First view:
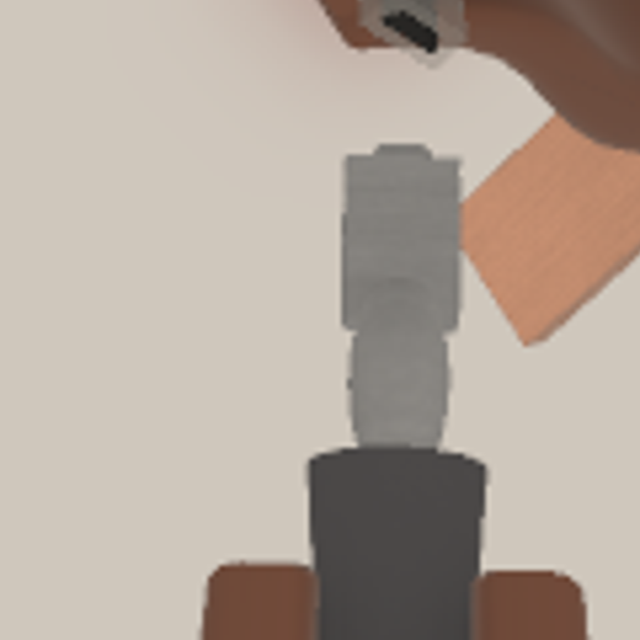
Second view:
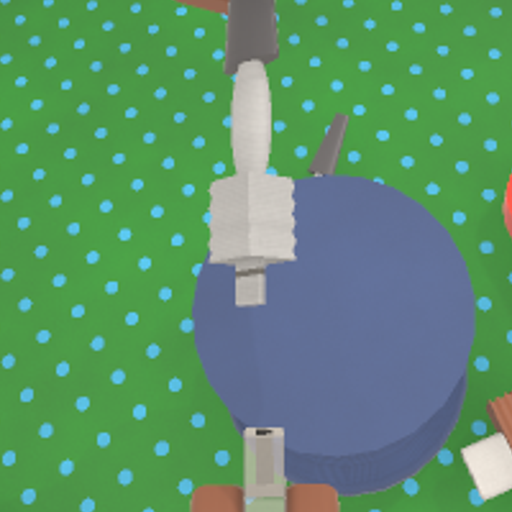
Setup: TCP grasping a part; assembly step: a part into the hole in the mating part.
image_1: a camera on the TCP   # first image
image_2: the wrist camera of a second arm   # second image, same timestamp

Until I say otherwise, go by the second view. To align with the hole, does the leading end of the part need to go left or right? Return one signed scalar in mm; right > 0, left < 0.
1.3
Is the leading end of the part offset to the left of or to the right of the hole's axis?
Left
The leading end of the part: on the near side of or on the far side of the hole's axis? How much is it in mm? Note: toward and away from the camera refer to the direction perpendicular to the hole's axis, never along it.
Far side, 1.1 mm
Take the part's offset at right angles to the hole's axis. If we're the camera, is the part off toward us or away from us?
away from us
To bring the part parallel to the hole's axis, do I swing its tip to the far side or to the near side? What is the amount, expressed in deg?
Far side, 4.9 degrees
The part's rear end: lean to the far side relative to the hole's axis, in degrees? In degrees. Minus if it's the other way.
4.9
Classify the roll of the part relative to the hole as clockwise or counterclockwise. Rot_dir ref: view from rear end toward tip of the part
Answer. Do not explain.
Counterclockwise
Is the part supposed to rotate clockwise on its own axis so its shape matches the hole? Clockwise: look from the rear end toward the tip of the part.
Yes
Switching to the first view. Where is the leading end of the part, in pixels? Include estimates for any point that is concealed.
(402, 151)
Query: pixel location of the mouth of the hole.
(413, 30)
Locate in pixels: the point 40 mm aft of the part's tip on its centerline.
(394, 610)
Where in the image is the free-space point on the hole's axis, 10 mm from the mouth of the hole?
(421, 113)
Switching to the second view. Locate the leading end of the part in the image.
(252, 305)
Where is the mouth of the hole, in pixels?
(264, 431)
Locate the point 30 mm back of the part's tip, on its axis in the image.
(250, 63)
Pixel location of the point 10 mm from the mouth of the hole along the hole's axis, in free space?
(263, 338)
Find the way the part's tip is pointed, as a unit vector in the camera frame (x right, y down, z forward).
[0.01, 0.93, -0.36]
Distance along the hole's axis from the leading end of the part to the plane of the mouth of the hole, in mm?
13.8 mm
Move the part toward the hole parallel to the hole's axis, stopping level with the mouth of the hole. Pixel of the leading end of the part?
(253, 430)
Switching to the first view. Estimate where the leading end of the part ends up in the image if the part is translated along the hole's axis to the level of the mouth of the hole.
(393, 34)
